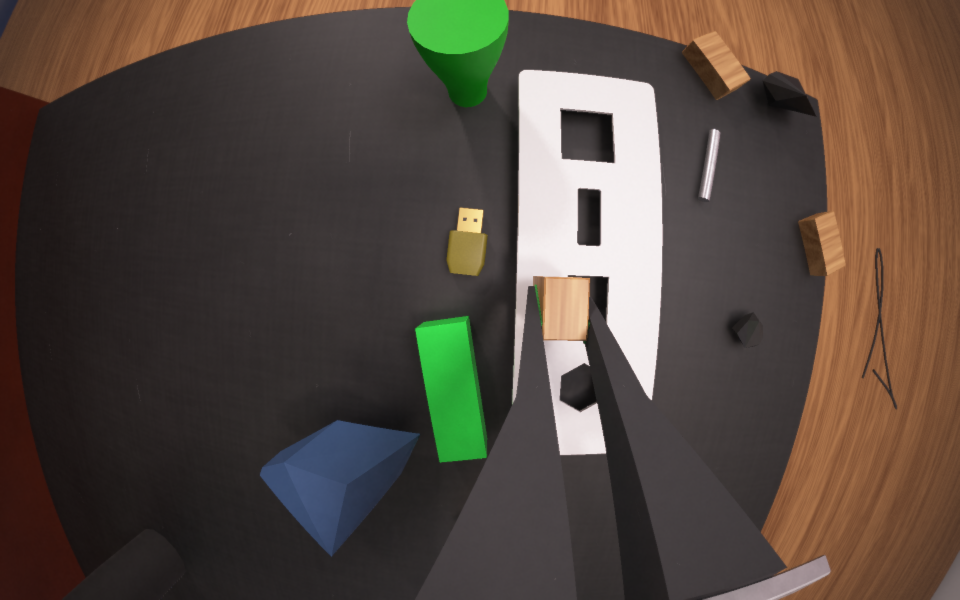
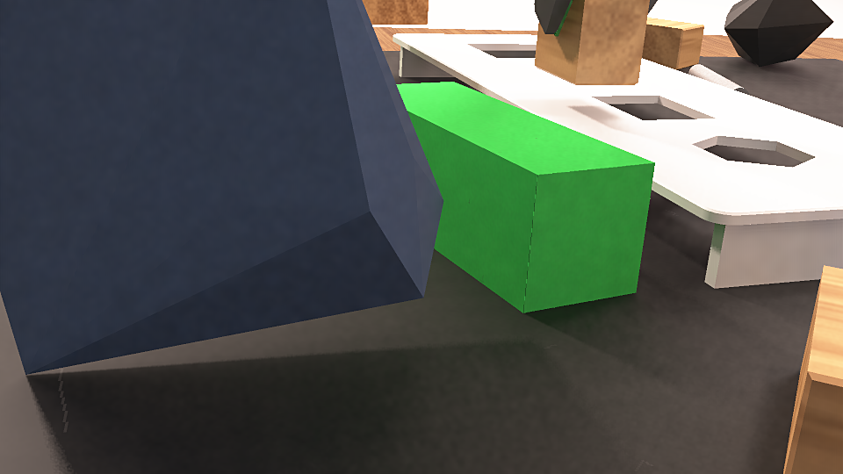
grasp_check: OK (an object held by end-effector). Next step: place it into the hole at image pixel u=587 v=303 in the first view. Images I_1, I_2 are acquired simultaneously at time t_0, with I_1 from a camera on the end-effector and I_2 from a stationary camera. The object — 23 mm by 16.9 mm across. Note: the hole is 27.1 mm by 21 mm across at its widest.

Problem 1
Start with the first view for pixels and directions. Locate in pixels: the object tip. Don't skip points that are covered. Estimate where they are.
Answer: x=550, y=301

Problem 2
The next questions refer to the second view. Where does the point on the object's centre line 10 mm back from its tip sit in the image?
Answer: x=589, y=35

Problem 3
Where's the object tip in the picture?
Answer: x=584, y=76

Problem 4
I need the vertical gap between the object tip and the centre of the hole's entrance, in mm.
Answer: 7.8 mm

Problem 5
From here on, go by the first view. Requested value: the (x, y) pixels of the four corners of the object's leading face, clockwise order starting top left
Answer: x=534, y=277, x=568, y=278, x=566, y=325, x=532, y=325

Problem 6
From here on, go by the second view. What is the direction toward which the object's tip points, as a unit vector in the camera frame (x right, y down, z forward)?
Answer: [-0.06, 0.94, 0.35]

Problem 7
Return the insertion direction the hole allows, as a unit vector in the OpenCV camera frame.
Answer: [-0.06, 0.94, 0.35]

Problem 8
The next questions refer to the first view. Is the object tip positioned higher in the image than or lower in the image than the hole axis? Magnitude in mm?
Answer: Higher, 1.6 mm

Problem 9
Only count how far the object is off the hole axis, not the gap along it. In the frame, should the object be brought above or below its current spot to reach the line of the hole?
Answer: Below

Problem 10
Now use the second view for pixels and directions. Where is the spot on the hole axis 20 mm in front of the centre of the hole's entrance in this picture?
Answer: x=662, y=28

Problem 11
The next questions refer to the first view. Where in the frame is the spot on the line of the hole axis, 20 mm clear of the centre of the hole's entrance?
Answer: x=599, y=307

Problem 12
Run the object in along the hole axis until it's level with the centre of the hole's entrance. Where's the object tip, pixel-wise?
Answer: x=548, y=300

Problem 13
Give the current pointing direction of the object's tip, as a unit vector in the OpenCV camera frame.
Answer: [0.03, -0.07, 1.00]

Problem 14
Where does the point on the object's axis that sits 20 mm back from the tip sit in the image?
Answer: x=558, y=305

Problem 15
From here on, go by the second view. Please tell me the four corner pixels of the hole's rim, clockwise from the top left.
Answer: x=589, y=96, x=658, y=95, x=717, y=118, x=642, y=120

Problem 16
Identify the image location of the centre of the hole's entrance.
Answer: x=651, y=107

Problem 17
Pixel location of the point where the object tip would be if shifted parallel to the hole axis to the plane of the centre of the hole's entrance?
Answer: x=580, y=107

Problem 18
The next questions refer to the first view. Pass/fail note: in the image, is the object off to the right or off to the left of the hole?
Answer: Off to the left

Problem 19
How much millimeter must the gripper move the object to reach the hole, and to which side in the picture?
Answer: 19.5 mm to the right

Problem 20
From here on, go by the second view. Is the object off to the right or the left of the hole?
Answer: It's off to the left.
